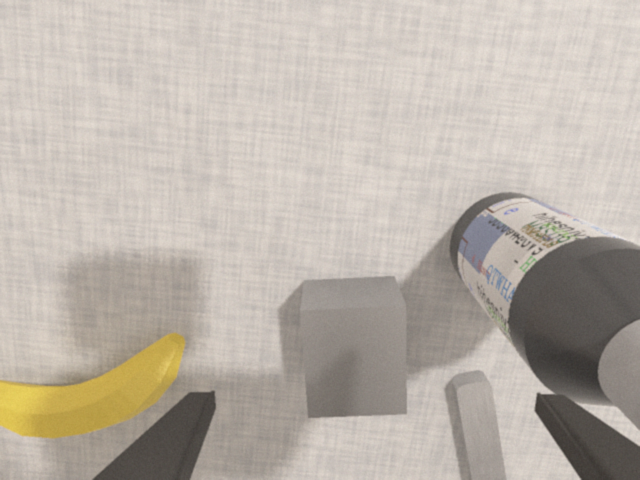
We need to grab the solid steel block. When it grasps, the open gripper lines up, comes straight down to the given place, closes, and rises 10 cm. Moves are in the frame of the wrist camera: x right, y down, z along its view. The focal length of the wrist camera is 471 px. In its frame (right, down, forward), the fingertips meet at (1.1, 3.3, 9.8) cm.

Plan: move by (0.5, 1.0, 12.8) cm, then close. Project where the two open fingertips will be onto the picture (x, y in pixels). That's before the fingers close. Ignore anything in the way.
(285, 329) and (423, 330)

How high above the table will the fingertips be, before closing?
1.0 cm

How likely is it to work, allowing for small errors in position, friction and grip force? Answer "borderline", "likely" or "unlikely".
likely
